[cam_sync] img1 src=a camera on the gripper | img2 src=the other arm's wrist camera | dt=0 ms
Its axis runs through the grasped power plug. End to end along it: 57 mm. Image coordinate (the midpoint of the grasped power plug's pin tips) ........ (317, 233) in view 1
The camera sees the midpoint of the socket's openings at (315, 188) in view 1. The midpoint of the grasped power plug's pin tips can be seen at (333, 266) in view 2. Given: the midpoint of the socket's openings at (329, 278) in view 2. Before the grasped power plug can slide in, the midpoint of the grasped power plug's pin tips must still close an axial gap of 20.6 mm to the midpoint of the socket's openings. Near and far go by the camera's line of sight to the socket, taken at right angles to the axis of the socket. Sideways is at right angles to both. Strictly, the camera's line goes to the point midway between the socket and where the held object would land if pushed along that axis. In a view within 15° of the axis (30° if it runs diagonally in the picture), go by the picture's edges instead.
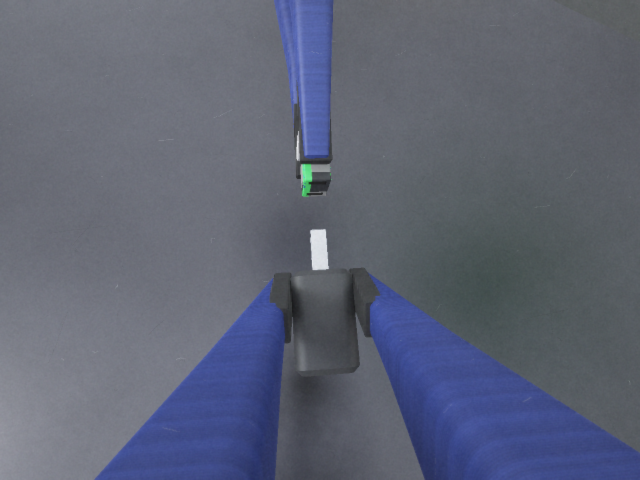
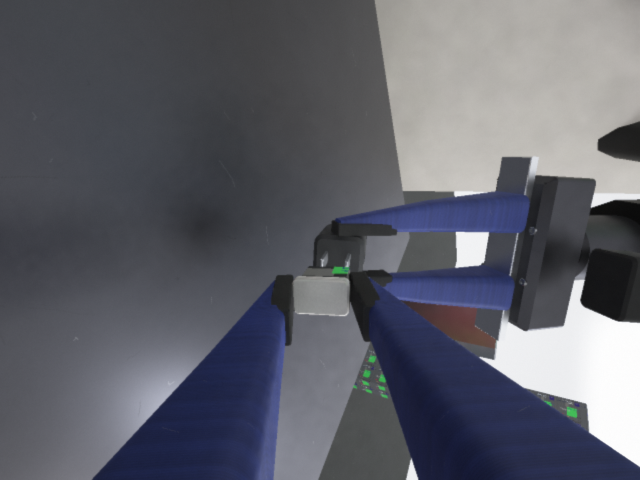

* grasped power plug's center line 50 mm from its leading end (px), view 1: (325, 353)
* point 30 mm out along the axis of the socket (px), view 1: (320, 254)
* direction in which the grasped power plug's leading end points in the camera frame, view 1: [-0.07, -0.97, 0.24]
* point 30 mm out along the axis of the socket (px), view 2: (337, 260)
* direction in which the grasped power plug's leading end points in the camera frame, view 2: [-0.17, 0.21, -0.96]
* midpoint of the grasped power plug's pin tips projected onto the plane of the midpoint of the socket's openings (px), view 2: (327, 279)
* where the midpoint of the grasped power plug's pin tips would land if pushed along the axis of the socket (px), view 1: (314, 189)

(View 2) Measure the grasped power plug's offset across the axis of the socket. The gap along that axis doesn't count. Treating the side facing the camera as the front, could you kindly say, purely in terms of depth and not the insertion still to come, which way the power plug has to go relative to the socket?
Toward the front

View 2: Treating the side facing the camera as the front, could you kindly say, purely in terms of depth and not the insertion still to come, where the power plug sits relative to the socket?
Behind it

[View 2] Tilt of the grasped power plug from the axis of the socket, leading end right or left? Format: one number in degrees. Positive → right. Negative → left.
0

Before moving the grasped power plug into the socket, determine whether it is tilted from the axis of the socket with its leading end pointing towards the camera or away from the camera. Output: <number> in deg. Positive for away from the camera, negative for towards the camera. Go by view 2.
0
